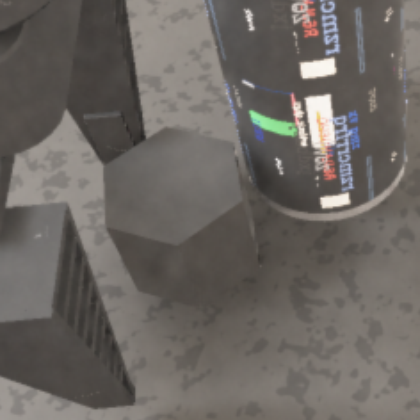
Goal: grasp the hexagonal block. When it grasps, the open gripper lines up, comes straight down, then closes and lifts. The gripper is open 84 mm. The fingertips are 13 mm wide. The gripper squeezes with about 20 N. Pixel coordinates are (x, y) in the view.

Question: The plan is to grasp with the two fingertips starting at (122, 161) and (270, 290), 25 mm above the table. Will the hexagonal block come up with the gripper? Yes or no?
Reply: Yes
